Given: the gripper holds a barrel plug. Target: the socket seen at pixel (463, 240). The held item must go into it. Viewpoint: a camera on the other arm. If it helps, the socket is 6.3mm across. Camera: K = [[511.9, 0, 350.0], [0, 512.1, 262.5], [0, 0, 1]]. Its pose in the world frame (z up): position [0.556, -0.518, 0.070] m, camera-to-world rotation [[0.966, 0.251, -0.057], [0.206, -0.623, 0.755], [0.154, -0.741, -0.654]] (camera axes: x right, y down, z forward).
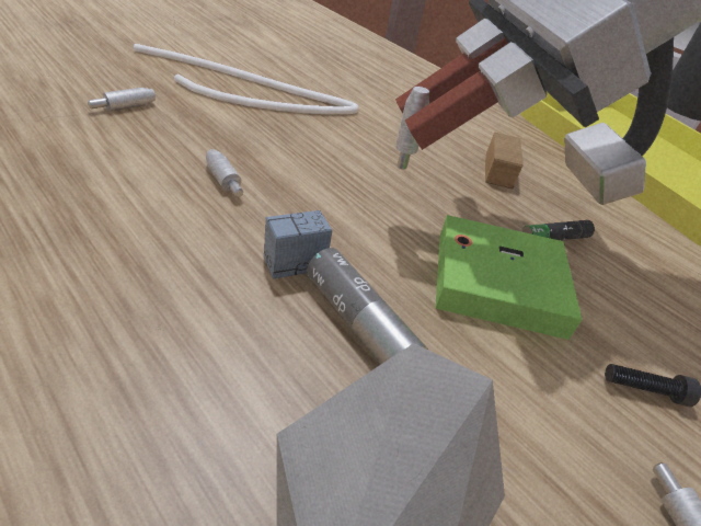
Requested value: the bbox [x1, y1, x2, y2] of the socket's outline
[457, 236, 469, 244]
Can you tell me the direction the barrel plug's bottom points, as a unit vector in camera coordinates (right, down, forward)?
[-0.16, 0.76, 0.63]
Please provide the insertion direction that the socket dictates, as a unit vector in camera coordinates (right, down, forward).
[-0.15, 0.74, 0.65]
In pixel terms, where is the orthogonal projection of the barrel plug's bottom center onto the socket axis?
(475, 208)
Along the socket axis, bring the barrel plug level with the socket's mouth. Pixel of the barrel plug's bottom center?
(393, 199)
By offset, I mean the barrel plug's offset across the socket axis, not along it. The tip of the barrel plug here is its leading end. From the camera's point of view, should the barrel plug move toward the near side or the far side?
Toward the near side.
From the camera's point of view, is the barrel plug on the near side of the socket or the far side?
The far side.
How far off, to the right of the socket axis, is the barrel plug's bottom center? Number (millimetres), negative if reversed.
-41.0
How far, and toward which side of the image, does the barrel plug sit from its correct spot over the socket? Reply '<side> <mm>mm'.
left 41.0mm
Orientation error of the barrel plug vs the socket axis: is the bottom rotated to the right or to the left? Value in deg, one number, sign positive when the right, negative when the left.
+0.3
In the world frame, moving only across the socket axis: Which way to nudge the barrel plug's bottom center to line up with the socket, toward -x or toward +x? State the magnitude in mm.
39.5 mm +x
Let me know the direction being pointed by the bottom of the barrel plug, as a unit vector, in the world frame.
[0.00, -0.04, -1.00]
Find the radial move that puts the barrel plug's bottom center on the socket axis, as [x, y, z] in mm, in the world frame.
[39.5, -20.6, 0.0]
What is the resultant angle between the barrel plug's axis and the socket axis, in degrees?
2.0
